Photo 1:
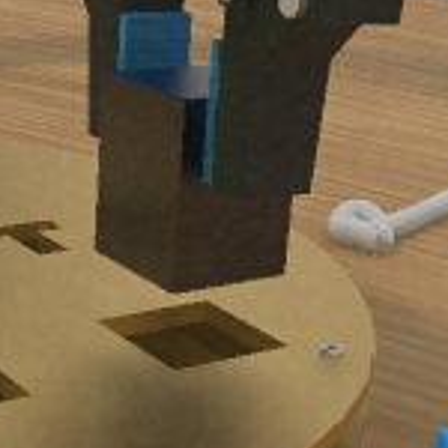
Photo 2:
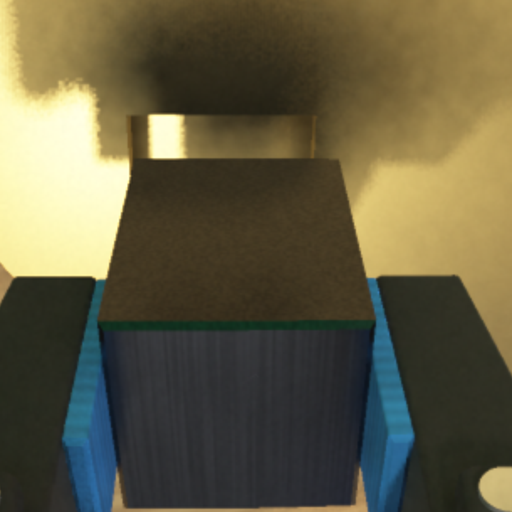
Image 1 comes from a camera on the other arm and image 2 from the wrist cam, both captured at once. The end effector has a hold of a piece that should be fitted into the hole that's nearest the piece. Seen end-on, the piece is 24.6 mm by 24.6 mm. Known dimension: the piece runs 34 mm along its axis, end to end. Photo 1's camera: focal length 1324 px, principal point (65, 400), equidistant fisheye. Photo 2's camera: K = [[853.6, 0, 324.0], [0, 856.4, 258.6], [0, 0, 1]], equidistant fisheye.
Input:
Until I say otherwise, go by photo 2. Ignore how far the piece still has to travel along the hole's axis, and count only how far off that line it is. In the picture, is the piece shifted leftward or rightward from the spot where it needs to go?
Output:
It's shifted rightward.

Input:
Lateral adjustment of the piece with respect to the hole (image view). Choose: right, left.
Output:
Left
